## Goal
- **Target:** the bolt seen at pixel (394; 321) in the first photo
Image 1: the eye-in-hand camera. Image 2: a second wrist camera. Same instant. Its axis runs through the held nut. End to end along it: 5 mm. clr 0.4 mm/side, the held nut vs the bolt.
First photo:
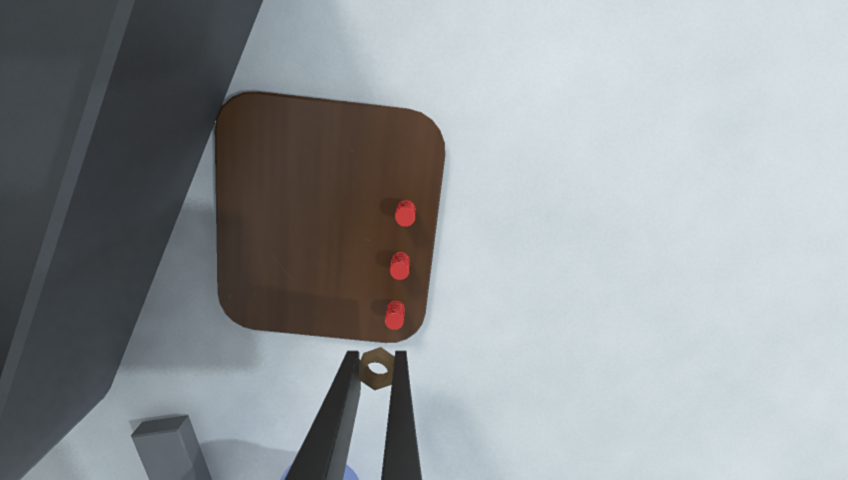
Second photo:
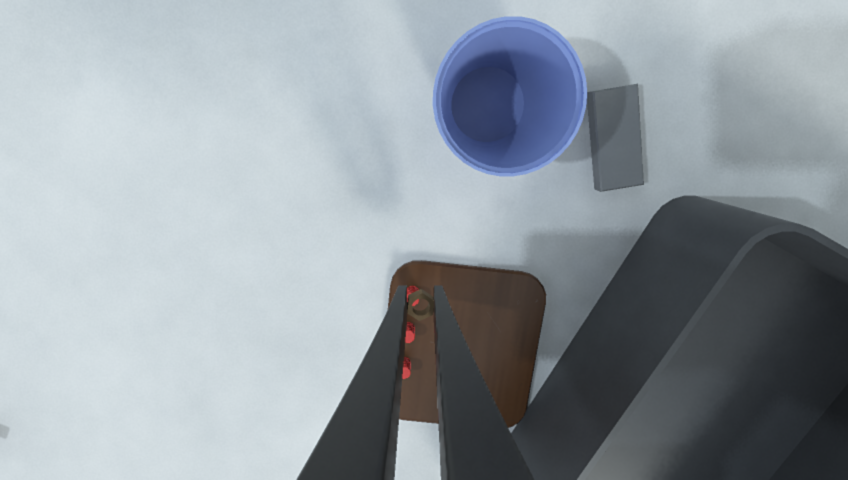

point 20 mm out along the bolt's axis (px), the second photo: [410, 318]
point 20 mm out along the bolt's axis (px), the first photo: [390, 355]
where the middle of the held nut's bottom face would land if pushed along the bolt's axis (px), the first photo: [383, 335]
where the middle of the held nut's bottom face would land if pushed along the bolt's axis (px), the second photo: [420, 288]

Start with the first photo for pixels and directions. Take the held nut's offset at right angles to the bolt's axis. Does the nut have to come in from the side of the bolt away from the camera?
Yes
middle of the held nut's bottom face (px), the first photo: [379, 363]

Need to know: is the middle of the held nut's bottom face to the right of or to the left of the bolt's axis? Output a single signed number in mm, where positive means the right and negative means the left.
-3
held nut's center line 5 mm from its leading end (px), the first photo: [376, 373]
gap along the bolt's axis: 16 mm
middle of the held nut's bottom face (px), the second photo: [419, 302]
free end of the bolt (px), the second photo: [412, 299]

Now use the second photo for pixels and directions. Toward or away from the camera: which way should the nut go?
Away from the camera
